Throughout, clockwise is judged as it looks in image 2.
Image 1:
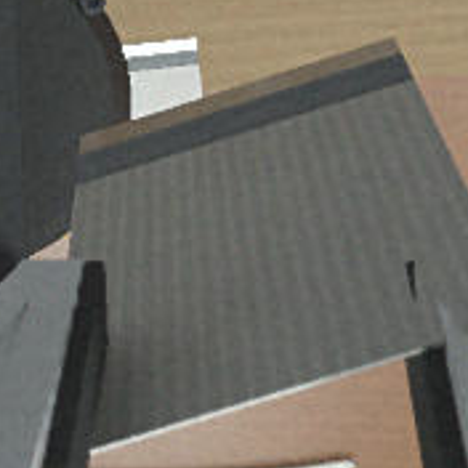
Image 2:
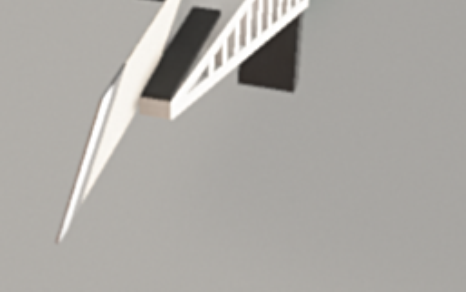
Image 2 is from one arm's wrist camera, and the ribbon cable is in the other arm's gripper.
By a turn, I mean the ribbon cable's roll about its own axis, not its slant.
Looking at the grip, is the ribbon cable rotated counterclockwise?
No
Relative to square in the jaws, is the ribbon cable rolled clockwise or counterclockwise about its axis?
Clockwise
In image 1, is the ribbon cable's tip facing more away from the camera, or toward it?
Away
